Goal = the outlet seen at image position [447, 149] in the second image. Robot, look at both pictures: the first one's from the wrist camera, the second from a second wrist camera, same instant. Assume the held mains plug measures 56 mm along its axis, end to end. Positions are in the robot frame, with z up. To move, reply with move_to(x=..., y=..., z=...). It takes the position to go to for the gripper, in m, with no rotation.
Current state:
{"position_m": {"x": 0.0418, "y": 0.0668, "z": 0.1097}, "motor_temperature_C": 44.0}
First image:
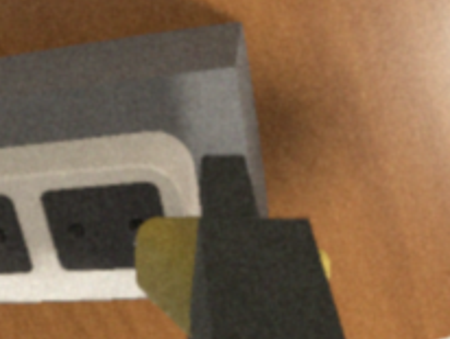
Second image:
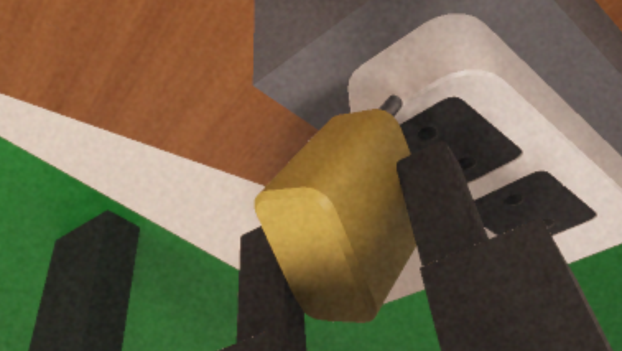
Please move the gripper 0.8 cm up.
move_to(x=0.0418, y=0.0668, z=0.1177)
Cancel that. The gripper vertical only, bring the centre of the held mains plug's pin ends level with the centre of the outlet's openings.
move_to(x=0.0418, y=0.0668, z=0.1041)
